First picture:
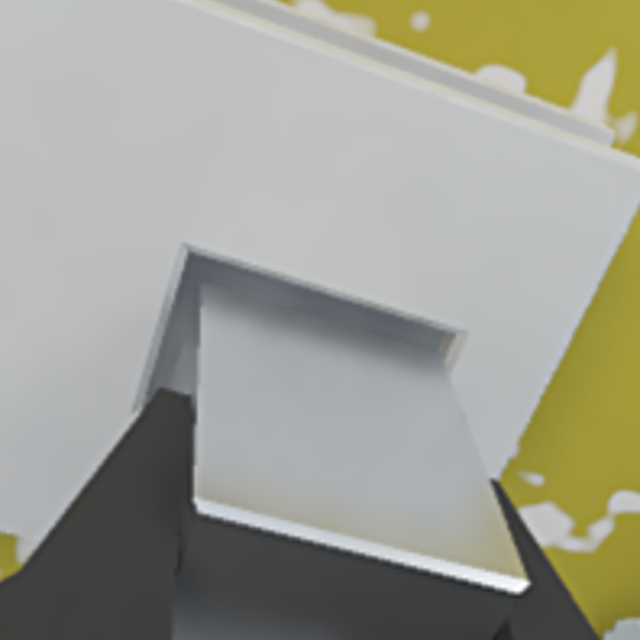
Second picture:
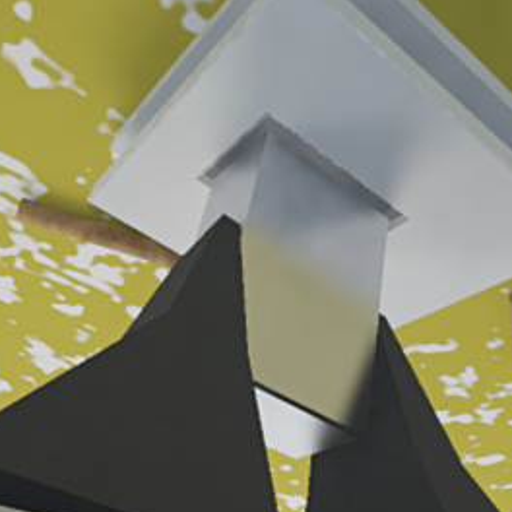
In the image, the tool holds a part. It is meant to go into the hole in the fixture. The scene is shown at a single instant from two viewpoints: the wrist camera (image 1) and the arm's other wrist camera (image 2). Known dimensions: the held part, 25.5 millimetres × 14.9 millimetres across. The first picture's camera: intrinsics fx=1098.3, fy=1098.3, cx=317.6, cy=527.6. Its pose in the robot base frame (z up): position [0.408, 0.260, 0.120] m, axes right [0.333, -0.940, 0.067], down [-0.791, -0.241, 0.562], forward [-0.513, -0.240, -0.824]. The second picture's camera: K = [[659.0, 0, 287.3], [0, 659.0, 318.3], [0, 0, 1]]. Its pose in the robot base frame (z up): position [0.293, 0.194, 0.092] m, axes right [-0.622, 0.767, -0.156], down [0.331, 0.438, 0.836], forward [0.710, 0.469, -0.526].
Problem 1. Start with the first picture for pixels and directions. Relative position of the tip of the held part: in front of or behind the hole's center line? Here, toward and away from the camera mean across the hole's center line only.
behind

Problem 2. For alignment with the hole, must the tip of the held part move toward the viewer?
yes

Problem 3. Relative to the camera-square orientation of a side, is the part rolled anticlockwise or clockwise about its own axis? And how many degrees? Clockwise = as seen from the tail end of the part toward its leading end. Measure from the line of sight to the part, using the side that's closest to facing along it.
clockwise, 25.6°

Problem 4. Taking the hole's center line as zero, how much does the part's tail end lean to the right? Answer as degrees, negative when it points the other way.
0.3

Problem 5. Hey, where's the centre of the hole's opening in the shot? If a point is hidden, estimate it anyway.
[297, 375]

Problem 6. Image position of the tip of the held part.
[300, 381]

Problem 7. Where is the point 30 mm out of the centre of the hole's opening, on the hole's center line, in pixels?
[316, 541]

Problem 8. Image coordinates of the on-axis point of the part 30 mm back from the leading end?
[322, 548]

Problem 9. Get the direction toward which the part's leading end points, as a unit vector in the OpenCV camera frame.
[-0.07, -0.56, 0.82]

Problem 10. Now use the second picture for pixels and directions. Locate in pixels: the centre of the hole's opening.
[302, 198]

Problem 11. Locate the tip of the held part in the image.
[302, 196]

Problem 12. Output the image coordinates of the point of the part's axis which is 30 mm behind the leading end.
[270, 353]

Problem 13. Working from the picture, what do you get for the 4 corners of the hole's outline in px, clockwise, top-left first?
[202, 178], [268, 119], [402, 218], [330, 261]

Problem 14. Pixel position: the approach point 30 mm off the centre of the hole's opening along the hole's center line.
[272, 355]

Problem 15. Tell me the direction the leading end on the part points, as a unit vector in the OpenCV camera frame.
[0.16, -0.83, 0.53]

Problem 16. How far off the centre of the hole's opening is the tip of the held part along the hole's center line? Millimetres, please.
0 mm

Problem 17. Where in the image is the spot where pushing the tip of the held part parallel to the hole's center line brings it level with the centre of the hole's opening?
[302, 195]

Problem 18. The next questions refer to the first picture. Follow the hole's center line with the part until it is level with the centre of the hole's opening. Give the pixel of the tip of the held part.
[300, 380]
